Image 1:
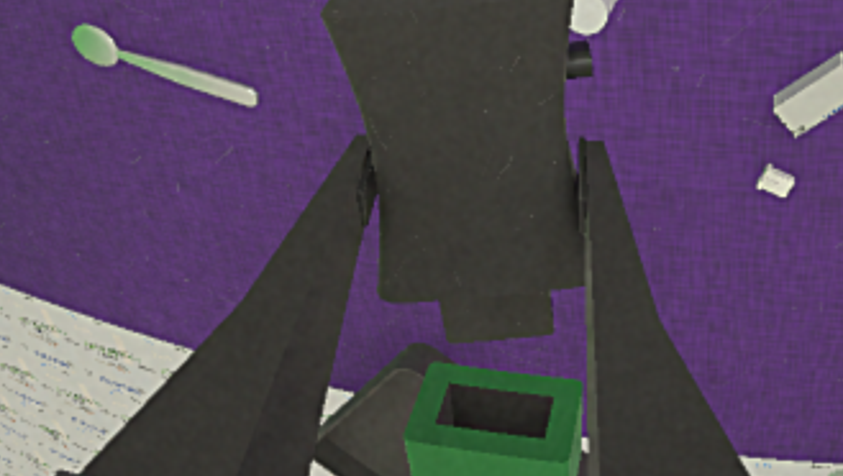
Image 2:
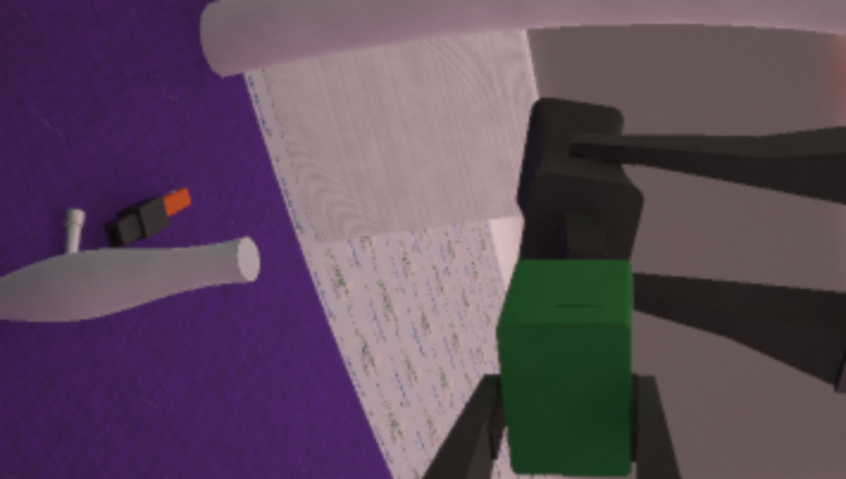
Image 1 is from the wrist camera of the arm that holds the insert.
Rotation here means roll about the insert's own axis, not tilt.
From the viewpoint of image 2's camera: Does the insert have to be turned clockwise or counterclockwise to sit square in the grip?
Counterclockwise
